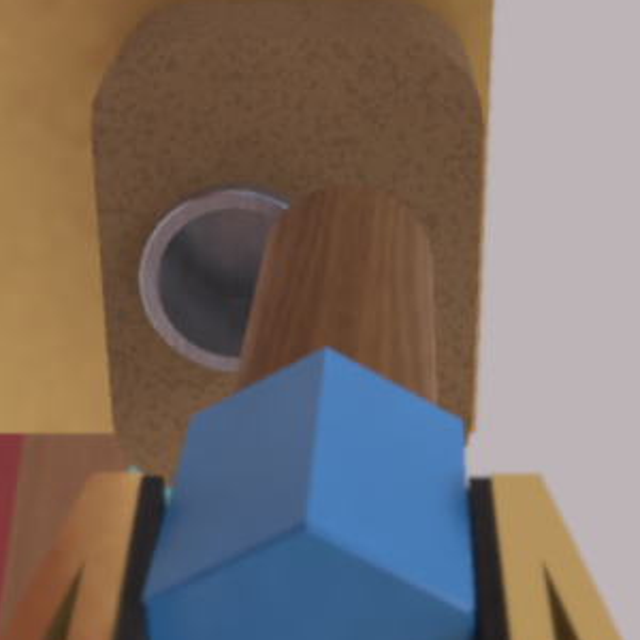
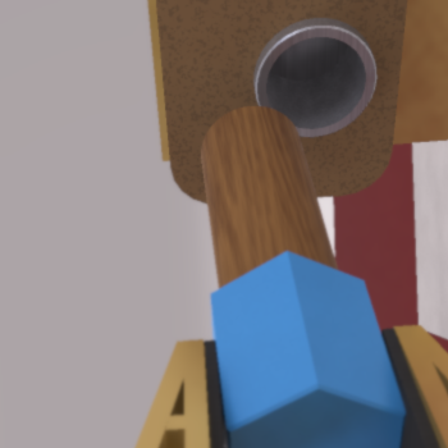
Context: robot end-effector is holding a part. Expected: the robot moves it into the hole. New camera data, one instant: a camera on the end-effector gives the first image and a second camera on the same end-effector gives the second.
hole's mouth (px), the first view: [236, 284]
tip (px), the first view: [347, 266]
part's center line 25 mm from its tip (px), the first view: [340, 346]
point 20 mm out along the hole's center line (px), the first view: [225, 339]
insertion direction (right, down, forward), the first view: [0.02, -0.46, 0.89]
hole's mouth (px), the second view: [315, 84]
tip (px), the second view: [250, 152]
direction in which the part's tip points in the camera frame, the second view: [-0.04, -0.68, 0.73]
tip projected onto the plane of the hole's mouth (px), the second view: [246, 120]
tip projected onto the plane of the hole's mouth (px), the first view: [347, 232]
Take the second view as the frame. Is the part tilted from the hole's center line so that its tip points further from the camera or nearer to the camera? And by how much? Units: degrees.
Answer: further, 1 deg
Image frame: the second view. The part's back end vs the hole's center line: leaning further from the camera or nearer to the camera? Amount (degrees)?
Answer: nearer, 1 deg
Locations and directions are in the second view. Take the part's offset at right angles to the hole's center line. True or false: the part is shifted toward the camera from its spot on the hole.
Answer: False
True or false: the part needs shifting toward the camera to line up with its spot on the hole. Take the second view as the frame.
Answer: True
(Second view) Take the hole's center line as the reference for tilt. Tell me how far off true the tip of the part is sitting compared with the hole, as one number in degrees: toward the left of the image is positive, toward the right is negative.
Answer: 2°
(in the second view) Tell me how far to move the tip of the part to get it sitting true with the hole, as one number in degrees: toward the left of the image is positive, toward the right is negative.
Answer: -2°
